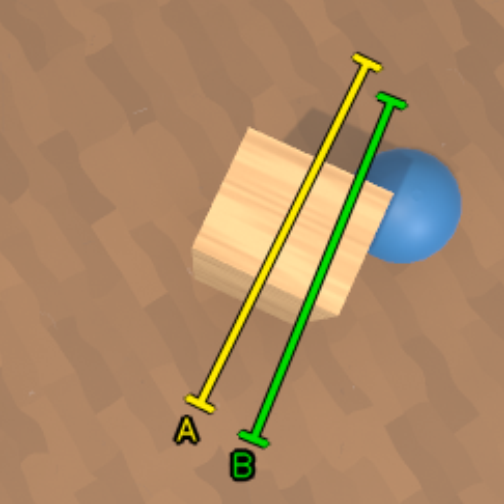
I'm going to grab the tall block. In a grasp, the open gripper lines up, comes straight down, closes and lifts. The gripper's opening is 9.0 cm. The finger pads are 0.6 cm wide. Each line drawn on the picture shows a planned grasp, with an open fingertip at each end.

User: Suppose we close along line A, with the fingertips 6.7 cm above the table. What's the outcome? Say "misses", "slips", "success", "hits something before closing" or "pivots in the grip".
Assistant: success
